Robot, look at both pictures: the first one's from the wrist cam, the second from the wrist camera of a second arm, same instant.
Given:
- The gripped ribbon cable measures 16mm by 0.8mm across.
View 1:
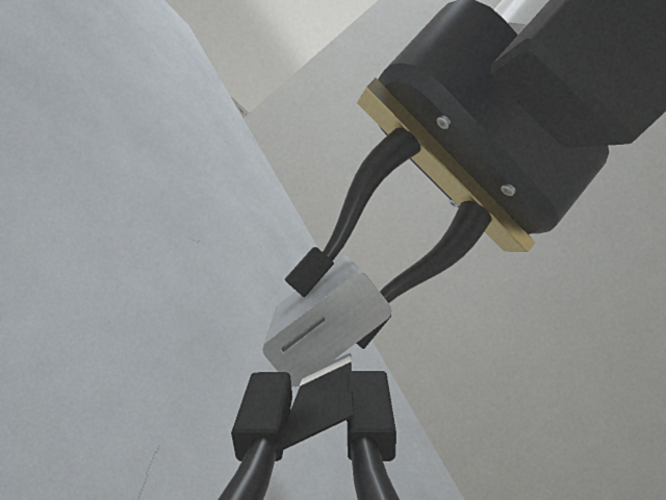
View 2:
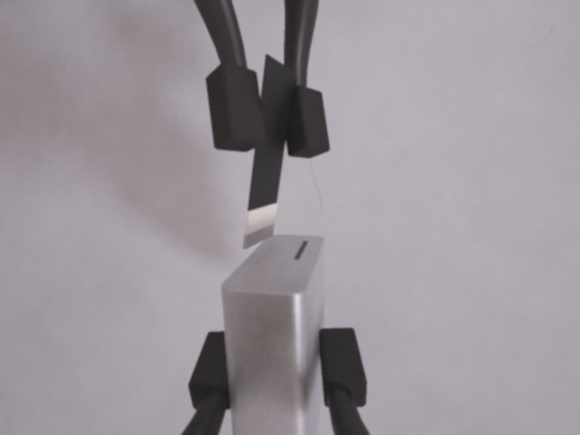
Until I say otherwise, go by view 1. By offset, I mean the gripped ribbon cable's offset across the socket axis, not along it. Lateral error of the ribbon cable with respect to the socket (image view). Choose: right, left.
Right
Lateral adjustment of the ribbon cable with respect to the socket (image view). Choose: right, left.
Left
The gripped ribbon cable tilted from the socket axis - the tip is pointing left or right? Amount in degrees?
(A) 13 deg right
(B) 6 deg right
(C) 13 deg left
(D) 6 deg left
B
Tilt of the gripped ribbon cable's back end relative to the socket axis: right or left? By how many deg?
left, 6 deg
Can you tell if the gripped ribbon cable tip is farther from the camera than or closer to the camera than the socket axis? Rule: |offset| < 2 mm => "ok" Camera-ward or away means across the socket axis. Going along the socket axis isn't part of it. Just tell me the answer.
farther
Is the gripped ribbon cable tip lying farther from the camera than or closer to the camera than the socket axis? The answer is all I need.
farther
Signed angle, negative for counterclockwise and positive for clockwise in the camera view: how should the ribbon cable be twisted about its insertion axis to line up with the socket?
-12°
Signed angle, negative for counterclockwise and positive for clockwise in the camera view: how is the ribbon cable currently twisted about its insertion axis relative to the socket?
12°
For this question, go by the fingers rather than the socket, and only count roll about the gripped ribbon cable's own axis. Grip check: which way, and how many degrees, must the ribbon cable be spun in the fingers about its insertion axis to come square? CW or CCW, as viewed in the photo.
CW 25°
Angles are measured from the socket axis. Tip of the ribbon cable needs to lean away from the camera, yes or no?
No
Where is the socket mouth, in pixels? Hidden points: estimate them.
[303, 334]
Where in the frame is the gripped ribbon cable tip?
[327, 364]
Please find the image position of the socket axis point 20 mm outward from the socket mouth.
[302, 360]
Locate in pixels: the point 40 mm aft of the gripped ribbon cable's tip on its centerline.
[316, 421]
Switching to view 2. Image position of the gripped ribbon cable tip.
[258, 241]
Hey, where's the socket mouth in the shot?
[301, 248]
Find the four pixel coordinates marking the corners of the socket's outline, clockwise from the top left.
[303, 239], [308, 239], [298, 259], [293, 259]
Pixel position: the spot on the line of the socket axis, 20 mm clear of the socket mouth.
[300, 174]
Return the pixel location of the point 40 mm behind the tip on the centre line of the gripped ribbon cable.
[278, 88]
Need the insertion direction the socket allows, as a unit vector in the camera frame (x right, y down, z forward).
[0.02, 0.98, 0.22]
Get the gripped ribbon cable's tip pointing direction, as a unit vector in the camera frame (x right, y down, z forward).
[-0.15, 0.96, 0.24]
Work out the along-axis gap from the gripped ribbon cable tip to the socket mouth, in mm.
2 mm
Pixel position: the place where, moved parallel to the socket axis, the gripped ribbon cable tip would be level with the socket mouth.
[259, 247]
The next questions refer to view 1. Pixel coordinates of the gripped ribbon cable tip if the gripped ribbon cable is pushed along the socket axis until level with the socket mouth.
[327, 362]
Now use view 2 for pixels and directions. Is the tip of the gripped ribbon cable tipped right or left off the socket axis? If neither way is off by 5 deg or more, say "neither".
left
